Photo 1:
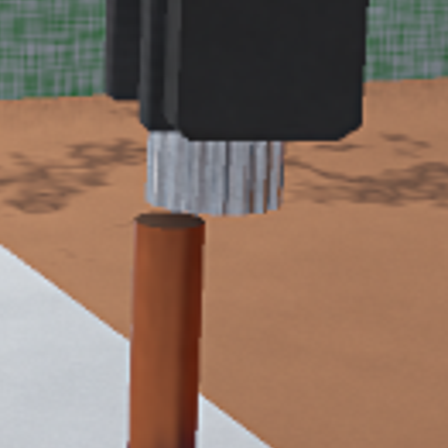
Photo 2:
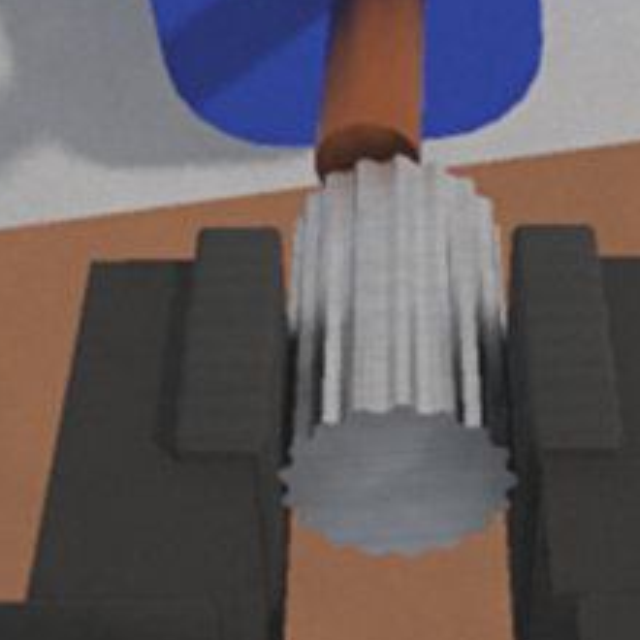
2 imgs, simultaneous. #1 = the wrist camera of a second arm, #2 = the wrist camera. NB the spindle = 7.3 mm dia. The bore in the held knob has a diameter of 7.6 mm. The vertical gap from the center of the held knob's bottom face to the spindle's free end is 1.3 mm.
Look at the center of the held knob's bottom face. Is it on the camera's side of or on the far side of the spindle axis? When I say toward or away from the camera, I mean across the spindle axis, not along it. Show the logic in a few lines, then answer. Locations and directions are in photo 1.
Photo 1: leading end at (213, 201), spindle at (169, 220)
Photo 2: leading end at (396, 233), spindle at (367, 165)
Let g be the gap along the axis, d the offset away from photo 1's camera, and s the offset to the right in photo 1
s ≈ 4.4 mm
In photo 1 it looks 2.0 mm out along the axis: 0.97 g + 0.24 d = 2.0
In photo 2 it looks 2.3 mm across the axis (right is positive): 0.99 d - 0.16 s = 2.3
Solving: g = 1.3 mm, d = 3.0 mm
So: Far side

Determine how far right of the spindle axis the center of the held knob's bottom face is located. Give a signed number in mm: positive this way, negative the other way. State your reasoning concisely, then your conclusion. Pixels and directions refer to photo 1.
Leading end at (213, 201), spindle at (169, 220)
Gap along the axis ≈ 1.3 mm
Pushed straight on, it lands at (212, 214)
Its miss has a component of 43.2 px right
Scale that way ≈ 9.8 px/mm
Offset = 43.2 / 9.8 = 4.4 mm
So: +4.4

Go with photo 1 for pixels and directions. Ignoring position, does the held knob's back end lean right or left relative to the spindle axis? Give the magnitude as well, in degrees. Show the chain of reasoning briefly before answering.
Leading end at (213, 201)
10 mm back along its center line: (217, 105)
If it were straight, that would be at (216, 106)
The difference has a component of 0.8 px right
At about 9.87 px/mm, that's 0.8 / 9.87 = 0.1 mm
Its back end leans asin(0.1 / 10) = 1° that way, so its leading end points left
So: Right, 1 deg
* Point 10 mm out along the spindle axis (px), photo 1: (172, 123)
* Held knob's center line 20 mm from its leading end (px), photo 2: (397, 463)
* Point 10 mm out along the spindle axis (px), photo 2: (360, 267)
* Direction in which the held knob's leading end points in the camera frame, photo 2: [-0.02, -0.63, 0.77]
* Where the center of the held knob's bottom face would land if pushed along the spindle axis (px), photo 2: (397, 220)

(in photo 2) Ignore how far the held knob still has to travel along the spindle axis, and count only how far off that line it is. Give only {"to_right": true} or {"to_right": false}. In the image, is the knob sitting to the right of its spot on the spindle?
{"to_right": true}
